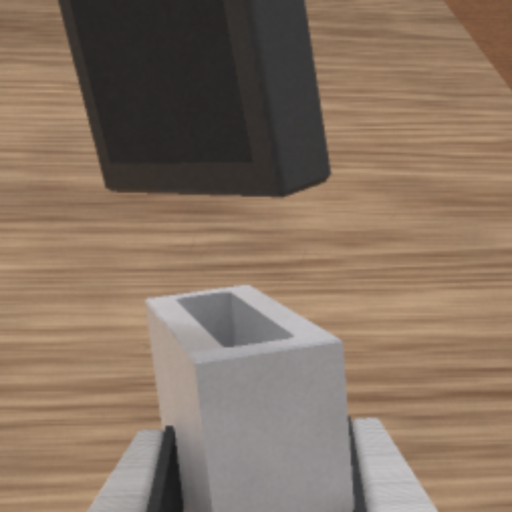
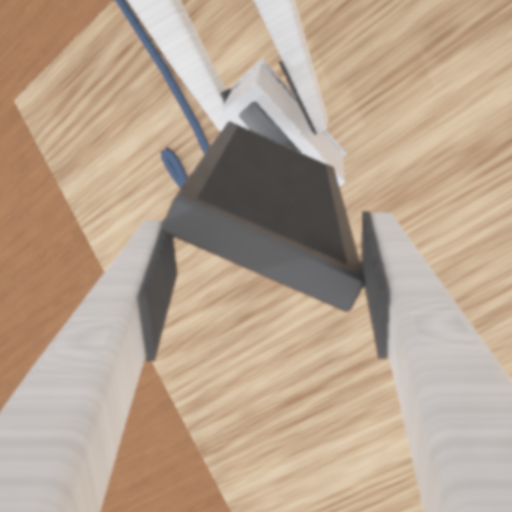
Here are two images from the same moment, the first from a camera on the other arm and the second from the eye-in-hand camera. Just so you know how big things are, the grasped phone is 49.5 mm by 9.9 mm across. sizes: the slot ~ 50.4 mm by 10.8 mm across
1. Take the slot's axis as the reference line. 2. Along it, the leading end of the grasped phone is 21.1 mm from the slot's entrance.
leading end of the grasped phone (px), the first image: [207, 187]
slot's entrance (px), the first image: [227, 315]
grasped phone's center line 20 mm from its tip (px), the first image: [178, 50]
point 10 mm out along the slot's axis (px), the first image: [220, 255]
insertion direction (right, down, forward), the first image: [0.11, 0.93, 0.34]
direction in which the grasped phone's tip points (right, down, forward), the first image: [0.20, 0.88, 0.43]
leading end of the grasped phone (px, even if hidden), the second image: [277, 153]
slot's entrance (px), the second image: [283, 148]
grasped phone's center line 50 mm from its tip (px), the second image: [273, 178]
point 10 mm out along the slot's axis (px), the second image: [282, 155]
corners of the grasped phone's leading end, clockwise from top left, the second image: [229, 122], [332, 168], [324, 185], [221, 139]
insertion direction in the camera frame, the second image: [0.12, -0.43, 0.89]
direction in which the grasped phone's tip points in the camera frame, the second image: [0.10, -0.30, 0.95]
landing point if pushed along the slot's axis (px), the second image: [279, 139]
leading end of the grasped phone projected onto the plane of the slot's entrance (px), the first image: [222, 321]

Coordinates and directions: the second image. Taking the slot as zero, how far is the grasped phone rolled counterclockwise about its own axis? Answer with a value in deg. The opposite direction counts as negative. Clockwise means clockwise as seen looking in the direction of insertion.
+24

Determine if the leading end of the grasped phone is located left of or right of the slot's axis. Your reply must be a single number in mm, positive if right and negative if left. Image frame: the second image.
-2.2

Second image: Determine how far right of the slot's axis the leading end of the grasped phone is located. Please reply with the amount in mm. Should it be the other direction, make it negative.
-2.2

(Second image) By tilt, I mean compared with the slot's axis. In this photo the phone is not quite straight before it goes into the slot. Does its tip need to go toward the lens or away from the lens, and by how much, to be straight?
Toward the lens, 8°

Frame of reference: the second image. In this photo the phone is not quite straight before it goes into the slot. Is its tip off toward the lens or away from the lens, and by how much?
Away from the lens, 8°

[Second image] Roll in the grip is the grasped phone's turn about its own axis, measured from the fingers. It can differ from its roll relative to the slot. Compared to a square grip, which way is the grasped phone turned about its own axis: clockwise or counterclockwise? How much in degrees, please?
clockwise, 26 deg

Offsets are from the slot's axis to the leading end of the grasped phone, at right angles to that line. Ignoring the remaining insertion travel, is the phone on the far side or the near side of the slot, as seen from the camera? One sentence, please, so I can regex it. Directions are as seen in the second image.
It is on the near side.
